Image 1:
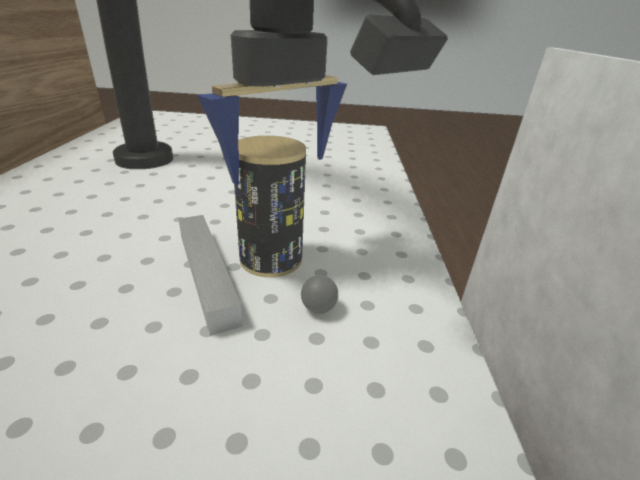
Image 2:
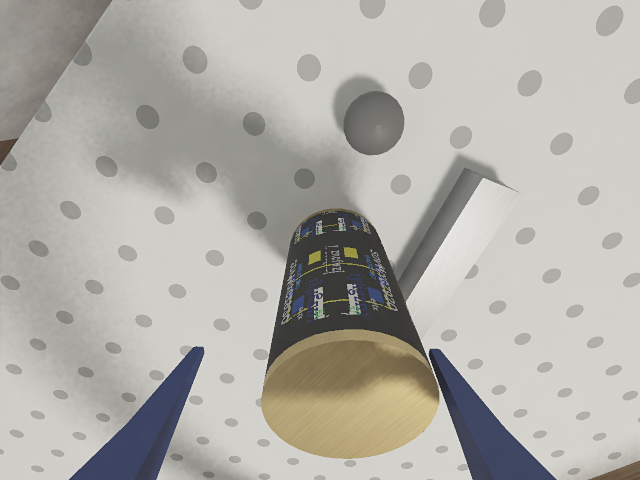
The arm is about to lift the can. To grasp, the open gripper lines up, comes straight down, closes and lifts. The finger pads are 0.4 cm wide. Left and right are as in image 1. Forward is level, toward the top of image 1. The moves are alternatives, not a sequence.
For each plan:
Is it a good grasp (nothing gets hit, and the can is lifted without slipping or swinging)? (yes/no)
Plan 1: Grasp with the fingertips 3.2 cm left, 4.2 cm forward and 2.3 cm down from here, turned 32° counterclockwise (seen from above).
no
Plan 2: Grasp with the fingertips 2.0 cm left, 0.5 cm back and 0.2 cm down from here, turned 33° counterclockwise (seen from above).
yes
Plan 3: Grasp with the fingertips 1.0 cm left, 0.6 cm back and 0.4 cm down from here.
yes
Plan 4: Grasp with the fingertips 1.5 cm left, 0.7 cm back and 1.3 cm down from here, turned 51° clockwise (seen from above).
yes
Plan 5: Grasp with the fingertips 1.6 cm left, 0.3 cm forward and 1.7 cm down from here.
yes
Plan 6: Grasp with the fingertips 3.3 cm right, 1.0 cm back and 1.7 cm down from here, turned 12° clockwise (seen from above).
no
